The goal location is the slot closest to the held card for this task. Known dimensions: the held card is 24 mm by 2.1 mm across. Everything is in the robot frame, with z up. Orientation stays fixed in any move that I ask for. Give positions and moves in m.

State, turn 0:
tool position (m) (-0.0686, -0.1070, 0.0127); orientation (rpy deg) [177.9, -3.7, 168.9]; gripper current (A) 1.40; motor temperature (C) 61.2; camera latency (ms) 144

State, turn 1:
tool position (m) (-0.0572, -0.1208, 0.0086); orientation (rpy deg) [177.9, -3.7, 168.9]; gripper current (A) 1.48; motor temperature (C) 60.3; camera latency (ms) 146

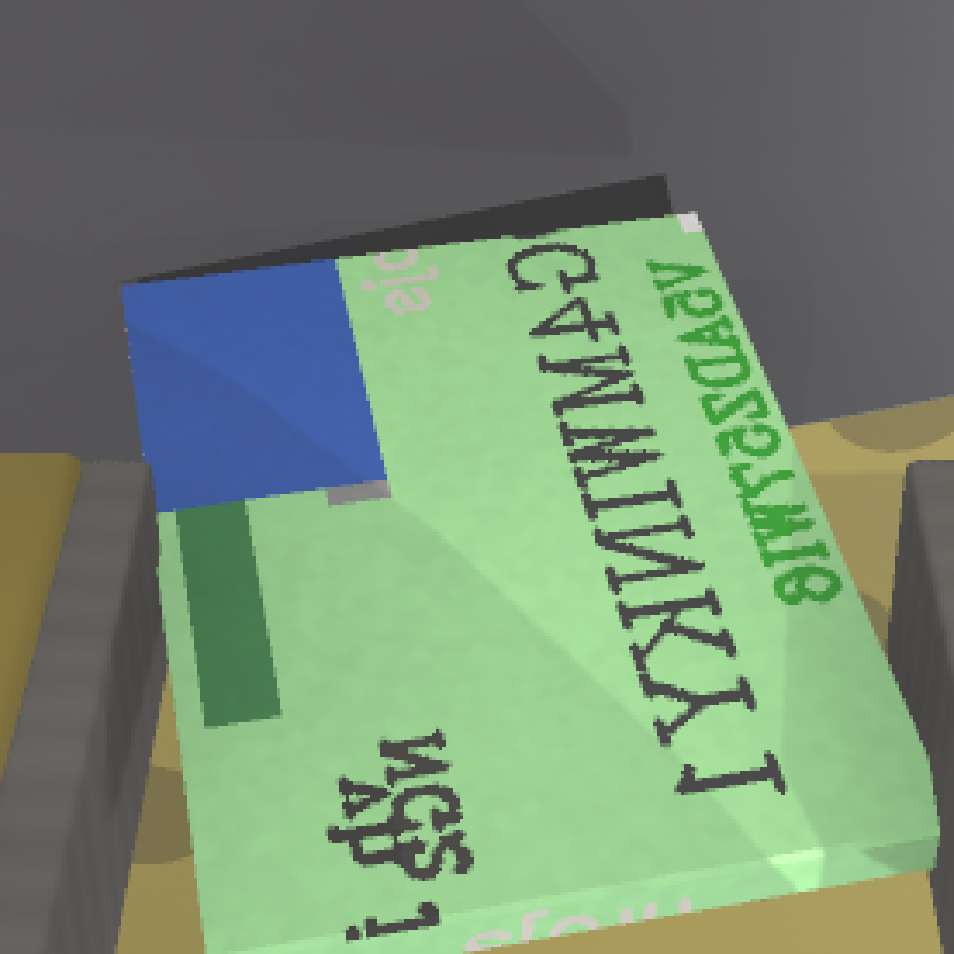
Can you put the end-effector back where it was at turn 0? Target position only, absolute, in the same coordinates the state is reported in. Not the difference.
(-0.0686, -0.1070, 0.0127)
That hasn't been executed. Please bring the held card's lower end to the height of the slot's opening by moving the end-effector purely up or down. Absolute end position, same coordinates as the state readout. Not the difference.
(-0.0572, -0.1208, 0.0035)
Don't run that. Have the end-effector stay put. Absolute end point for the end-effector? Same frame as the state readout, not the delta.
(-0.0572, -0.1208, 0.0086)
